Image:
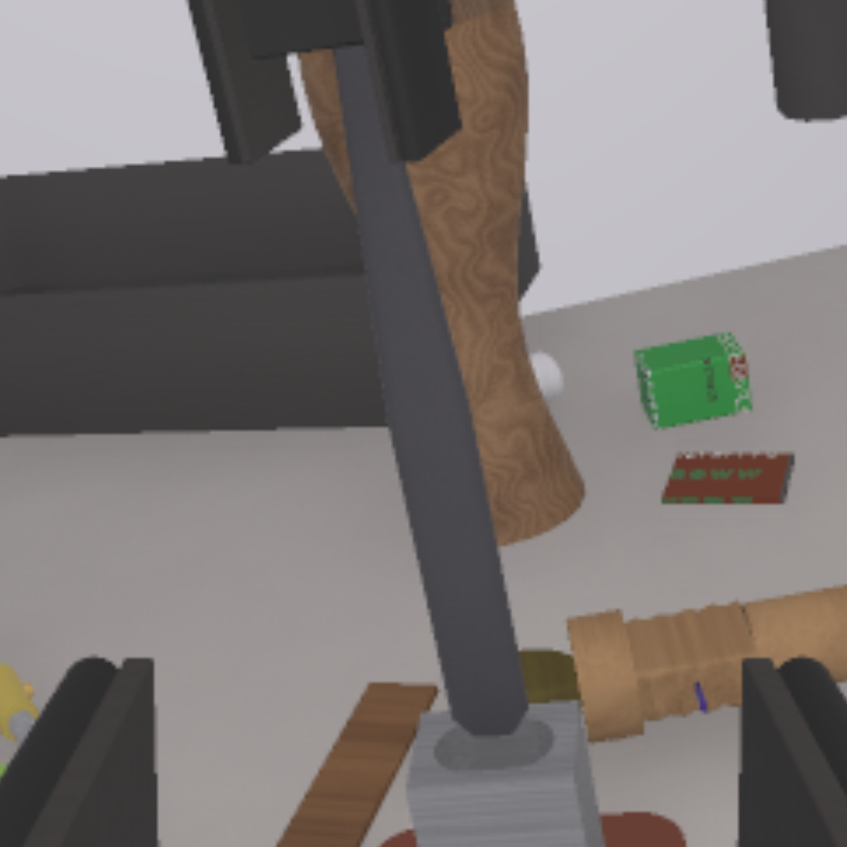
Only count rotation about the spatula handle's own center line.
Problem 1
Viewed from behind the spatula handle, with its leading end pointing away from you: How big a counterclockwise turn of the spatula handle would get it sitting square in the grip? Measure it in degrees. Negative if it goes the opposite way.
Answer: -21
